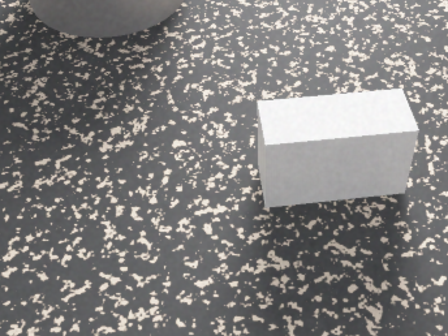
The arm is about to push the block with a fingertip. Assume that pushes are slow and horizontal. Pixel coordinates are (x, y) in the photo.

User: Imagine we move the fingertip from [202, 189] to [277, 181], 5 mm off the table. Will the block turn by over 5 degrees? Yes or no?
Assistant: No
